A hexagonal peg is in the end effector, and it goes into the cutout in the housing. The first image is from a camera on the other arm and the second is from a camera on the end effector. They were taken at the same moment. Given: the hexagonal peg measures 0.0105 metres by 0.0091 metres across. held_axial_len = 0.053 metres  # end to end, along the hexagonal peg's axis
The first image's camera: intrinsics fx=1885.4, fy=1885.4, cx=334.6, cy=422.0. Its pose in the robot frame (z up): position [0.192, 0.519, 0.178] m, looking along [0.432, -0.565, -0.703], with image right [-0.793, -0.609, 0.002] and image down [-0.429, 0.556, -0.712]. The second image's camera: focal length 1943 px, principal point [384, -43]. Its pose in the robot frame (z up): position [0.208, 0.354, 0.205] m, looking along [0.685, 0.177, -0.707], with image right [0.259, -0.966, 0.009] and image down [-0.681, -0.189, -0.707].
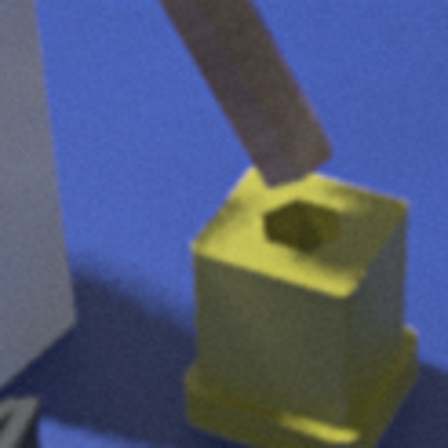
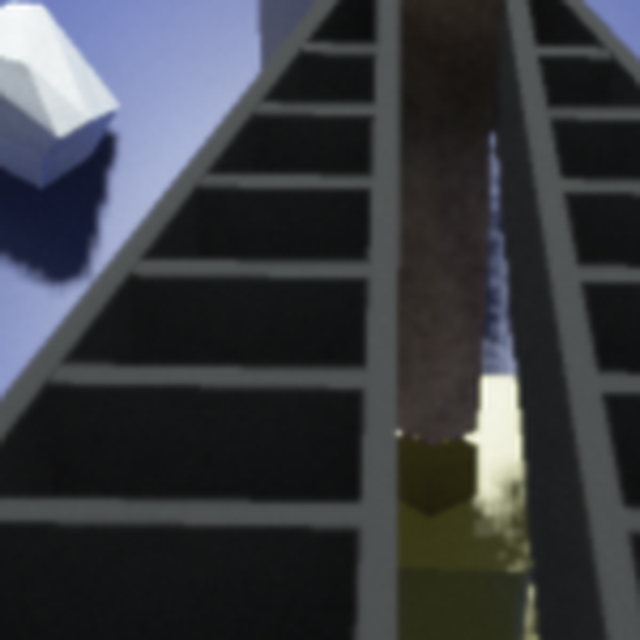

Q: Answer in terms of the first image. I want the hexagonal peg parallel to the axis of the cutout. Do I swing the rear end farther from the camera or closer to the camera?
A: closer

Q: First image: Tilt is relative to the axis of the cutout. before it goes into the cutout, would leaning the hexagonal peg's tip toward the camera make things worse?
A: yes

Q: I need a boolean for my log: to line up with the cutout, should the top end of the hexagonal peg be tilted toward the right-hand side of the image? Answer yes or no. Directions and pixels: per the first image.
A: yes

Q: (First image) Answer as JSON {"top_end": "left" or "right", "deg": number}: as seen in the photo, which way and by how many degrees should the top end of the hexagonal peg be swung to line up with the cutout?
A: {"top_end": "right", "deg": 27}
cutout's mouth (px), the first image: [301, 225]
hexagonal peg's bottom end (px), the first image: [300, 167]
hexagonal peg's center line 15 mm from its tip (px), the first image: [241, 62]
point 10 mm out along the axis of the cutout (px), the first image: [300, 160]
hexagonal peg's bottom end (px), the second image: [432, 419]
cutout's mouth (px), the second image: [431, 467]
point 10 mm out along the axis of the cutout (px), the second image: [434, 414]
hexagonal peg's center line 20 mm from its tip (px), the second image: [439, 229]
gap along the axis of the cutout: 9.2 mm
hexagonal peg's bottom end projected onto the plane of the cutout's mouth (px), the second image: [430, 468]
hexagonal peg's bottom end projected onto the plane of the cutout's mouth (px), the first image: [301, 226]

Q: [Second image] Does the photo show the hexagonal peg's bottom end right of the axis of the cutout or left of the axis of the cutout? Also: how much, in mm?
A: 0.2 mm left

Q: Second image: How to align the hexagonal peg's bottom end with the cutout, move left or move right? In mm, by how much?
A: 0.2 mm right
